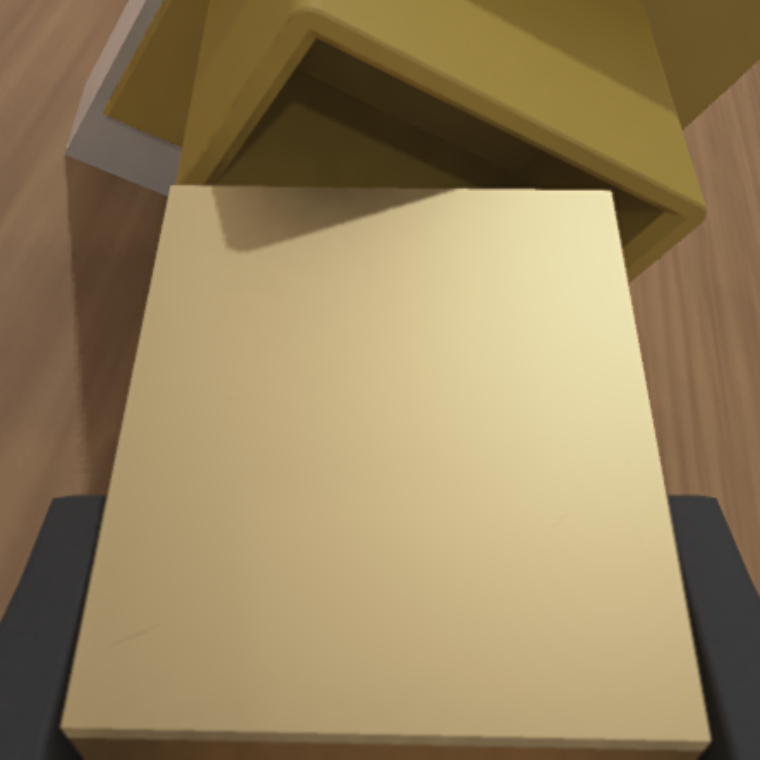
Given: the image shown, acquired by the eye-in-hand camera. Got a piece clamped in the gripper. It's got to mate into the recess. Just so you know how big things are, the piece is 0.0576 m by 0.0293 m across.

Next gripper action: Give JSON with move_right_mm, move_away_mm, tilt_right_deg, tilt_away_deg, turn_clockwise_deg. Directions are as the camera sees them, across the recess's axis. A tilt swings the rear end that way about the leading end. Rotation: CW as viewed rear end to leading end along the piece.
{"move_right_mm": 7.9, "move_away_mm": -3.3, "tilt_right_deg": 1, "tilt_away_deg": -2, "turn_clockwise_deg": 32}
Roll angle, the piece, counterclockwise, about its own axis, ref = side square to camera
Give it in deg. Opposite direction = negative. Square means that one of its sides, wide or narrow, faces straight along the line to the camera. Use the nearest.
0
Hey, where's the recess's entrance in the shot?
(442, 209)
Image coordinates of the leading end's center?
(388, 257)
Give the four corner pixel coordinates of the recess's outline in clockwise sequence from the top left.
(315, 47), (667, 221), (538, 331), (212, 196)
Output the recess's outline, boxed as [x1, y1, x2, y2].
[212, 47, 667, 331]
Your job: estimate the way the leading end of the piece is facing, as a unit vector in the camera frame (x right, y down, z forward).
[0.02, -0.76, 0.65]
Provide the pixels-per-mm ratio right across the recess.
7.0
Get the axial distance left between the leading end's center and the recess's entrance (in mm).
5.8
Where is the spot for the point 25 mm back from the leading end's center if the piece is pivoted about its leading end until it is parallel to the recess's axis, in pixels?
(391, 403)
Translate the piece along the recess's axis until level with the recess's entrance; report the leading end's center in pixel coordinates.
(388, 227)
